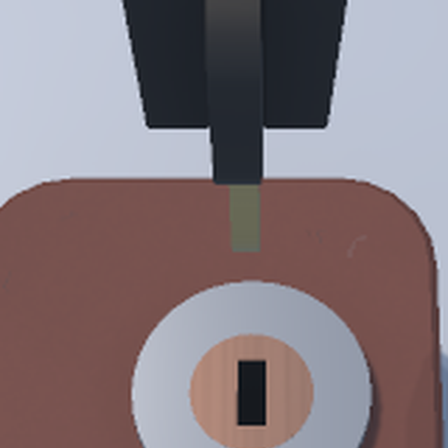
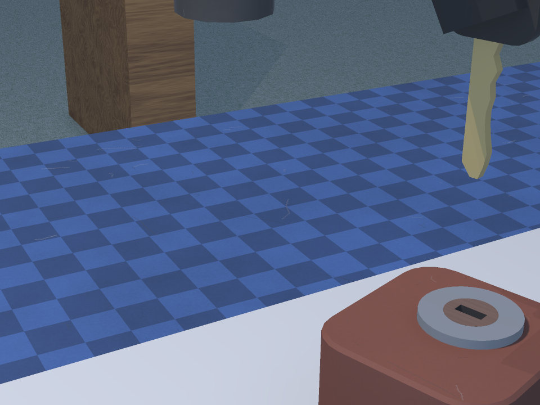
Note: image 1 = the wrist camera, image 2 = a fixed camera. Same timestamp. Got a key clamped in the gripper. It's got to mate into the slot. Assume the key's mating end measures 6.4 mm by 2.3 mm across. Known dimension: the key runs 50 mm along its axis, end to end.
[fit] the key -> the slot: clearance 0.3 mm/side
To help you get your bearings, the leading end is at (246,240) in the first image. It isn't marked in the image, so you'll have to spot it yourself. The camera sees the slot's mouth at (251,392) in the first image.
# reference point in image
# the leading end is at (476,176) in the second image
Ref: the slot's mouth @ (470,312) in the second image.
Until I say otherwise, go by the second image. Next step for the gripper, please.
Shift the key 2.1 mm to the right and 1.1 mm toward the viewer. Then push it straight in.
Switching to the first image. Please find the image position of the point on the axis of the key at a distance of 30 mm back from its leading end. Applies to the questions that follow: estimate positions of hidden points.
(239,75)
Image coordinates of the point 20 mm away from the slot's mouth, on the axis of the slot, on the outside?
(248,320)
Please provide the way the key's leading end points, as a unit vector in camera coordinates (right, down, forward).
[0.00, 0.39, 0.92]
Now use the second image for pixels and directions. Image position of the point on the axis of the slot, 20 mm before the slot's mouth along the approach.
(479,233)
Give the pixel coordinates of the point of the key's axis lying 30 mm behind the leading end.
(491,38)
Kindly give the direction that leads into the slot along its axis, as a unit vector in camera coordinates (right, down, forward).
[-0.01, 0.91, 0.41]
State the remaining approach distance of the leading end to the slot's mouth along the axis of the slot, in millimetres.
32.7 mm
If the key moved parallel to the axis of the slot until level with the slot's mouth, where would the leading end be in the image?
(461,308)
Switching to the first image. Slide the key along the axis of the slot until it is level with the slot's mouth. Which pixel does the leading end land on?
(251,369)
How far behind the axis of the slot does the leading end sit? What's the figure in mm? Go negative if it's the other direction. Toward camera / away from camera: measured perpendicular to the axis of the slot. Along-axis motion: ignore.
2.4
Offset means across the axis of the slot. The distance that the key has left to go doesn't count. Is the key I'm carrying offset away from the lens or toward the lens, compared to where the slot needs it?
It's offset away from the lens.
